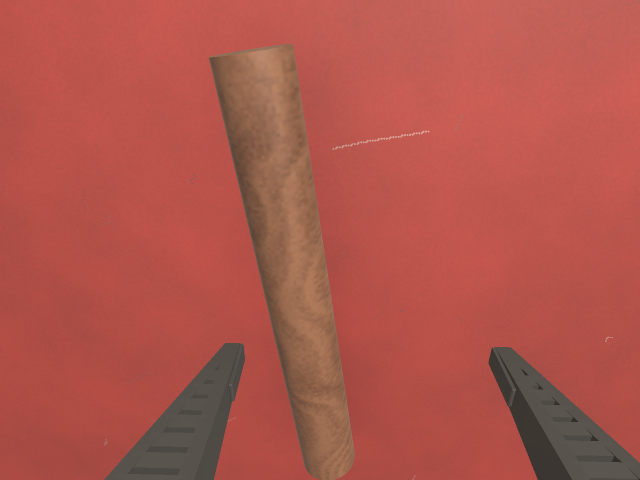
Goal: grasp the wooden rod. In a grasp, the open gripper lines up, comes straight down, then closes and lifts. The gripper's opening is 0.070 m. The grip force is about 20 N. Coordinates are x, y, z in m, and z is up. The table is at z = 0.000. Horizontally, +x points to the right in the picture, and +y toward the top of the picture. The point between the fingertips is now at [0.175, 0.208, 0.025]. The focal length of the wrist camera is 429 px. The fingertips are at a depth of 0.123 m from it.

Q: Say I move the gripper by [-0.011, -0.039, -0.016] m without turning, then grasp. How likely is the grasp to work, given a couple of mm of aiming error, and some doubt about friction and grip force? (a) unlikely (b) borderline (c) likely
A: c
